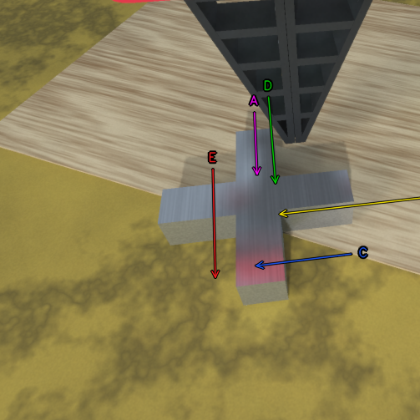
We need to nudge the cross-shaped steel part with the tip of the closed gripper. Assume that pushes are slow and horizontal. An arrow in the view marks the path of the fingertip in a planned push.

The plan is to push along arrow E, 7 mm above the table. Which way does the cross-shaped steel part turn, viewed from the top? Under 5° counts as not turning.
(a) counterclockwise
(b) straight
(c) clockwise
a
